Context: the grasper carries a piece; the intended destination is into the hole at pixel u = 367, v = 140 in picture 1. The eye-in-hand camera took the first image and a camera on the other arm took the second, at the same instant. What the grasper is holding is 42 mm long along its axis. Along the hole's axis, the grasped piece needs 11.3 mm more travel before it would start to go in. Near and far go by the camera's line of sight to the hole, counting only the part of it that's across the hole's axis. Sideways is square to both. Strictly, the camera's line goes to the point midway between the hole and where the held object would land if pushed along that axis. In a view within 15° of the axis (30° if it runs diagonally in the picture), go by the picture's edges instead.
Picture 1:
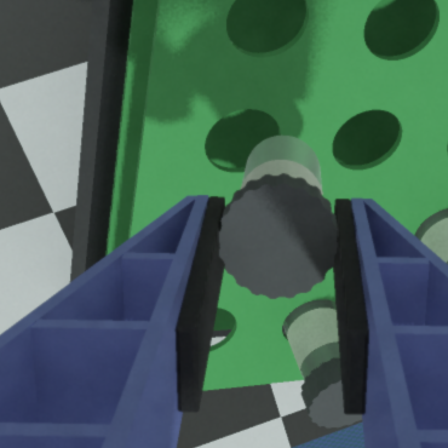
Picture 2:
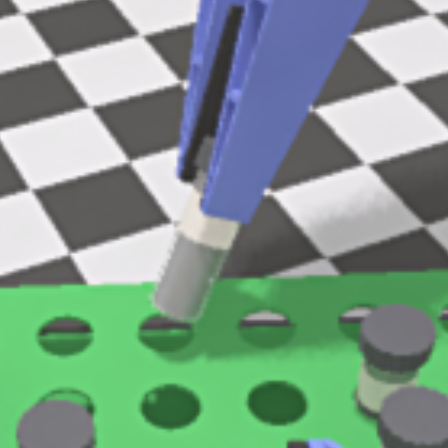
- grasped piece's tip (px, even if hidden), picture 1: [283, 170]
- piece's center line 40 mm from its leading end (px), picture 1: [278, 237]
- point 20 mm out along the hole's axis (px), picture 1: [404, 204]
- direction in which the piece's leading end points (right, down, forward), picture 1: [0.00, -0.26, 0.96]
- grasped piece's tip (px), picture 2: [173, 311]
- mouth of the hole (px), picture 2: [170, 406]
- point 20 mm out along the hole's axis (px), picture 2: [170, 349]
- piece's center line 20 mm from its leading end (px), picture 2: [202, 238]
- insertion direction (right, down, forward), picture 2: [0.03, 0.64, 0.77]
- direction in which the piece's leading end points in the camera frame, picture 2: [-0.34, 0.83, 0.44]
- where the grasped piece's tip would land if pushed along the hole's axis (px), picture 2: [173, 343]
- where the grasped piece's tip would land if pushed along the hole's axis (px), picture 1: [266, 134]

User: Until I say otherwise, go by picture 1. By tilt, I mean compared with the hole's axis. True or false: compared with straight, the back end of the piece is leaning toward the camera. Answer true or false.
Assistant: true

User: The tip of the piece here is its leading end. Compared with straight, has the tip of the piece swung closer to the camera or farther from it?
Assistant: farther

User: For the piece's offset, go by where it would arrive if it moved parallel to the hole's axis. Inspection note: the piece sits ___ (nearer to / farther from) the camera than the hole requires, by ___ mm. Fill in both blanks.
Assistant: Nearer to, 14 mm

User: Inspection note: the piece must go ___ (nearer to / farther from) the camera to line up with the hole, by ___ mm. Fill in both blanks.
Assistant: Farther from, 14 mm

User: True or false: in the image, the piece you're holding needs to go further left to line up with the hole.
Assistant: False

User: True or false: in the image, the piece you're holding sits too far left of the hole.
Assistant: True

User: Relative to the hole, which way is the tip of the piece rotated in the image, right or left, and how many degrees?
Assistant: Right, 4 degrees
